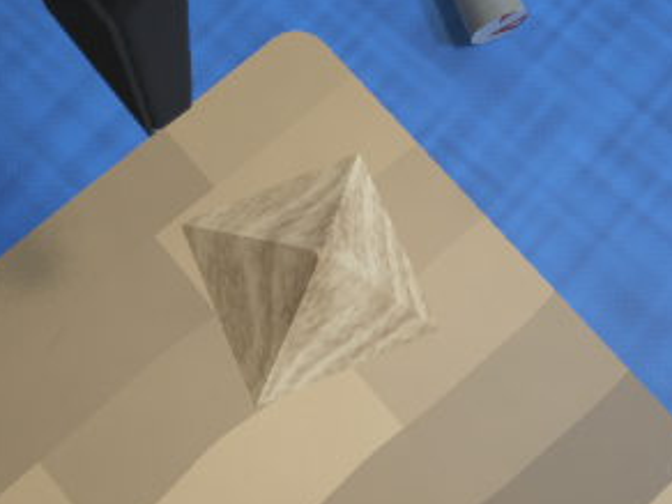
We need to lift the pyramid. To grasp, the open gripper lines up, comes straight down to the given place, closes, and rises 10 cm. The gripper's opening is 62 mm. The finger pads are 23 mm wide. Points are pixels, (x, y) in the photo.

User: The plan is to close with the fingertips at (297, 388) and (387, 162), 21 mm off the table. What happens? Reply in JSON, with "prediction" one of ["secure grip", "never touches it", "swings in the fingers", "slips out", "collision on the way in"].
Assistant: {"prediction": "slips out"}
